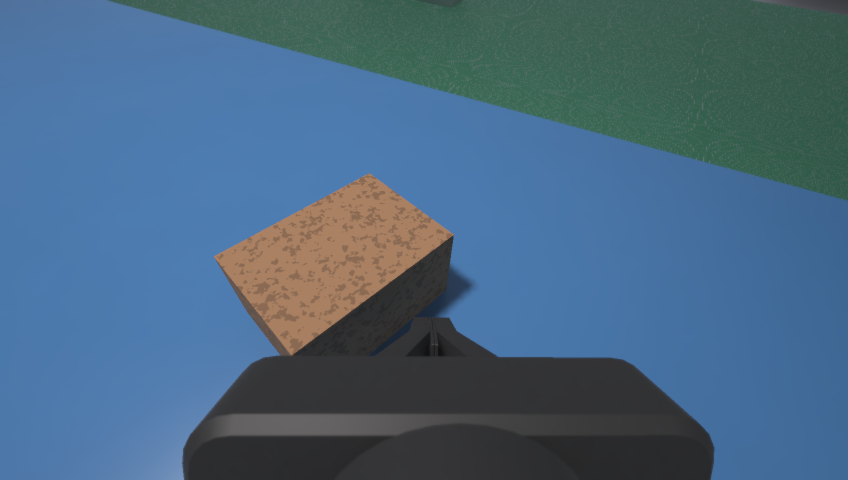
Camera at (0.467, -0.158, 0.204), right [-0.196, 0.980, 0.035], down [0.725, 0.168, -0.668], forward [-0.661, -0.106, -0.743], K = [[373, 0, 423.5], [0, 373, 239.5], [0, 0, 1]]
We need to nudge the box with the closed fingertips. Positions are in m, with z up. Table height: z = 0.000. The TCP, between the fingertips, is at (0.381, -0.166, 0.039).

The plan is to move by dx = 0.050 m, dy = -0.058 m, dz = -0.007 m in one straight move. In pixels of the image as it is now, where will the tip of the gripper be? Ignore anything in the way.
(275, 422)

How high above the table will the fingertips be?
0.032 m

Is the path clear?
Yes.
